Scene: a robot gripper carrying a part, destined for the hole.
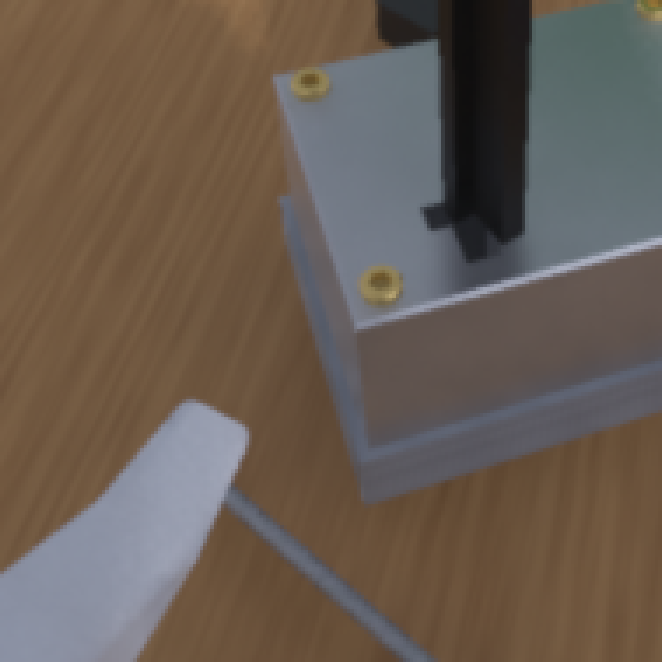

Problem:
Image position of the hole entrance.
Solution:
(471, 227)
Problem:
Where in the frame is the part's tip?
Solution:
(492, 216)
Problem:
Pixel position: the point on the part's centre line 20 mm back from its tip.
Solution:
(493, 131)
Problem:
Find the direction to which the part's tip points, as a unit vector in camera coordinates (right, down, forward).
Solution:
[-0.05, 0.71, 0.70]
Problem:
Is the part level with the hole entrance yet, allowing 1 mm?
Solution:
Yes
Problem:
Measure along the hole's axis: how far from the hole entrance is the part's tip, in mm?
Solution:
0.1 mm
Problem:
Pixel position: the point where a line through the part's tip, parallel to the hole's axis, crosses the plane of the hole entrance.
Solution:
(492, 216)
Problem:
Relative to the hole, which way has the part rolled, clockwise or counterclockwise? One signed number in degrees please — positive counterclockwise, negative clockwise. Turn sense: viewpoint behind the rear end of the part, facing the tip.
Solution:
+16
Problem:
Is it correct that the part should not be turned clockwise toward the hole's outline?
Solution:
No
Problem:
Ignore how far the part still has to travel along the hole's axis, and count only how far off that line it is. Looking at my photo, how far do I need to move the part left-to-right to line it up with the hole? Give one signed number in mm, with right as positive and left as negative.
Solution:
-3.3 mm
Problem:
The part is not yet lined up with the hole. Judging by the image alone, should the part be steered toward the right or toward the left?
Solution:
Toward the left
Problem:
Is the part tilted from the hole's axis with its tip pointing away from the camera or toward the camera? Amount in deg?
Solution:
0°
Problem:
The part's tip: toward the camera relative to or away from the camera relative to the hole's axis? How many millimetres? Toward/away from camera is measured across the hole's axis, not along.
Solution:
Away, 2.2 mm
